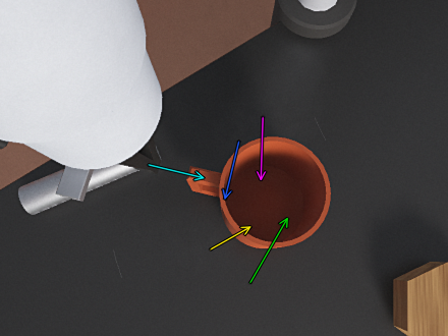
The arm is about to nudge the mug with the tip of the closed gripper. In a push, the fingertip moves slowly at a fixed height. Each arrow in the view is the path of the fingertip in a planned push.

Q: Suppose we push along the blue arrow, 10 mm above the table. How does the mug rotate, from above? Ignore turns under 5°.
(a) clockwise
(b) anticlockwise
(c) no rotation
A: b
